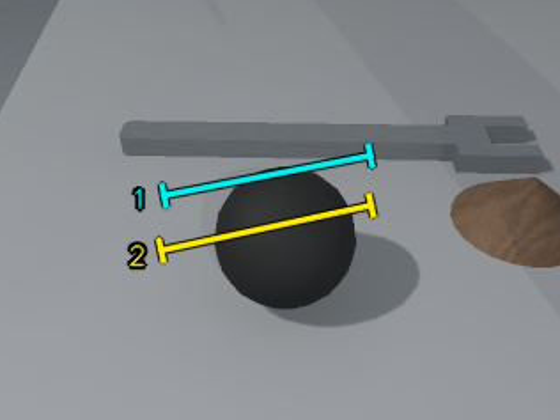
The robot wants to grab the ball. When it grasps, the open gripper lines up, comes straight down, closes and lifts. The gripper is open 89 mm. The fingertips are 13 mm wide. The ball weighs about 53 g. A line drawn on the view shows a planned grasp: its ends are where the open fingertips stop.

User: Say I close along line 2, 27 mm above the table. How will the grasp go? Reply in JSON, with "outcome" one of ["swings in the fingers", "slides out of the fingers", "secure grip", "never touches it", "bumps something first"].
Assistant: {"outcome": "secure grip"}
